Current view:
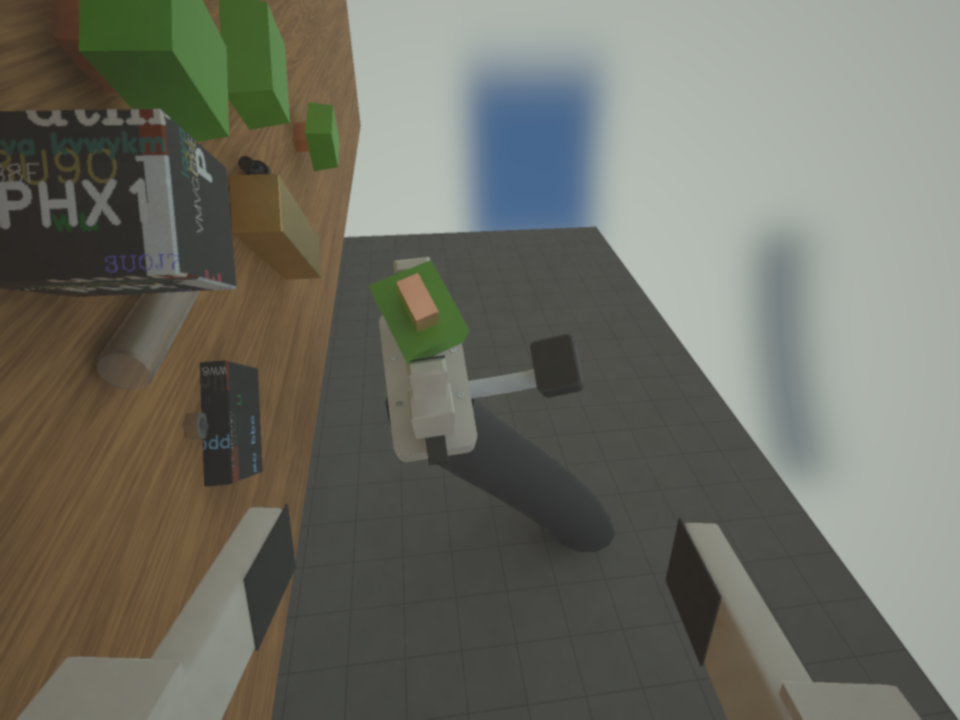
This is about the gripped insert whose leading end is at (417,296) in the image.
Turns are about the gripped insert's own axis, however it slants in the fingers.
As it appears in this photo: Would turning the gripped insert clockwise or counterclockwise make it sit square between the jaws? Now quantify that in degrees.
Clockwise, 18 degrees

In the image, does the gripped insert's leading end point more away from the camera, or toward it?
Toward
